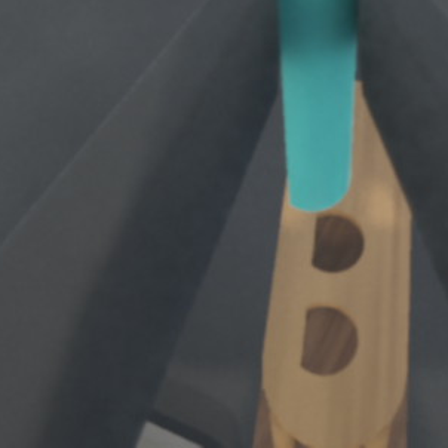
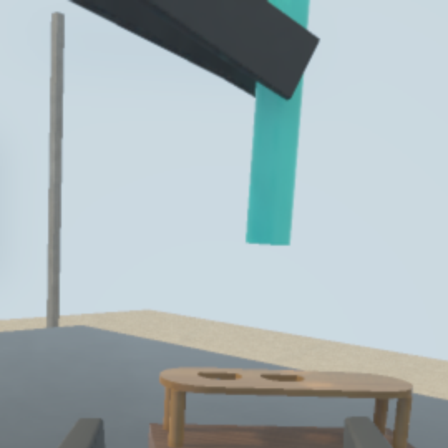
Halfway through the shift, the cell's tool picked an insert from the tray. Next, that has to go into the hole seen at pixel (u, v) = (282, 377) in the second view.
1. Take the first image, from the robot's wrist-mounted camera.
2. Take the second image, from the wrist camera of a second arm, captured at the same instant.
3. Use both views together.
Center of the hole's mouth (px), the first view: [332, 240]
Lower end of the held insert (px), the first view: [312, 174]
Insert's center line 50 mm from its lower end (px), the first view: [309, 15]
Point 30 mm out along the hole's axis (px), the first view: [333, 177]
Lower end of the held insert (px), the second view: [267, 244]
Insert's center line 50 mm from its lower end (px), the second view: [279, 87]
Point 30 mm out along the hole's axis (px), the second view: [289, 290]
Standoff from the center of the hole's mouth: 44.8 mm
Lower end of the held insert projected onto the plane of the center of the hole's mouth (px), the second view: [258, 374]
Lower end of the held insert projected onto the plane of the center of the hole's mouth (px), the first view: [313, 272]

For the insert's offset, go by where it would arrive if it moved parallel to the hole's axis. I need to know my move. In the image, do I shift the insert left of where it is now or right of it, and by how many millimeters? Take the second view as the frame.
Right of it, 8.6 mm

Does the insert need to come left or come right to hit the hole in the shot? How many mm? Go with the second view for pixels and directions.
Right, 8.6 mm

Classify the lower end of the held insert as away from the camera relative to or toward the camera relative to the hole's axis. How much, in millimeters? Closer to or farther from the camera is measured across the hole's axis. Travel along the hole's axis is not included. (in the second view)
Away, 1.8 mm

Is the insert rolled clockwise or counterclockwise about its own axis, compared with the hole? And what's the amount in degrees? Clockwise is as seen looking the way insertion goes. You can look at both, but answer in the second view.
Counterclockwise, 6°
